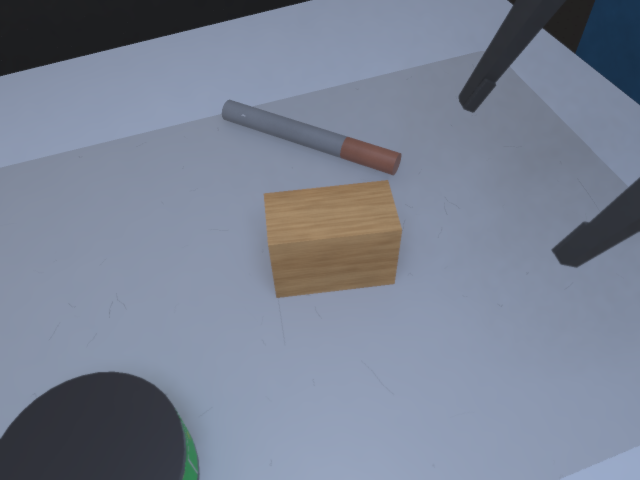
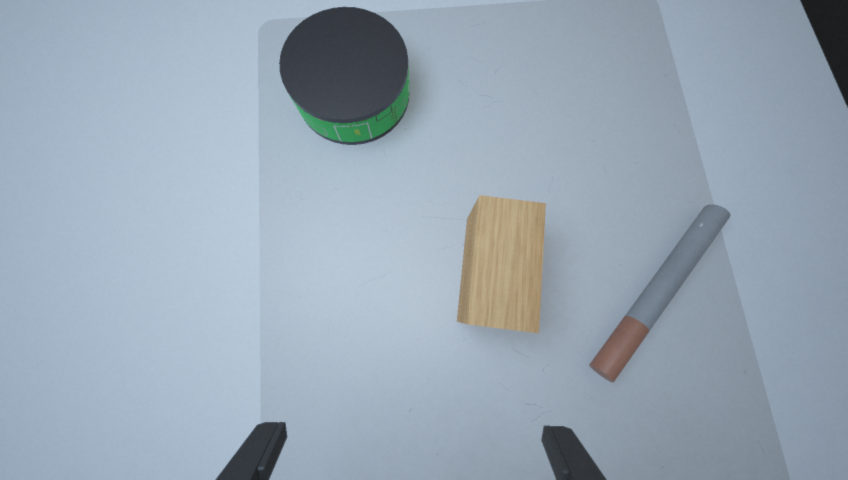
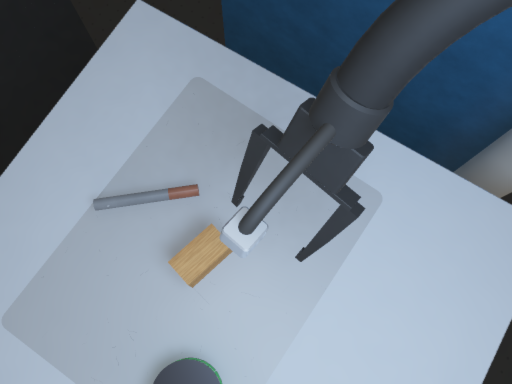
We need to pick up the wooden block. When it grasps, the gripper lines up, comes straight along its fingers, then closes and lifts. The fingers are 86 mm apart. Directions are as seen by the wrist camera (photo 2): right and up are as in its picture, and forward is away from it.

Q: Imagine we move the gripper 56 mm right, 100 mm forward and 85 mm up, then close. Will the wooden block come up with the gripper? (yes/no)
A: yes

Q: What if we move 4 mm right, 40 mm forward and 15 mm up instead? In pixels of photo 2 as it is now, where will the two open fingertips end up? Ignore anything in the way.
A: (329, 347) and (519, 350)

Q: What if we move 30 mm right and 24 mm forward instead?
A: (383, 396) and (594, 399)
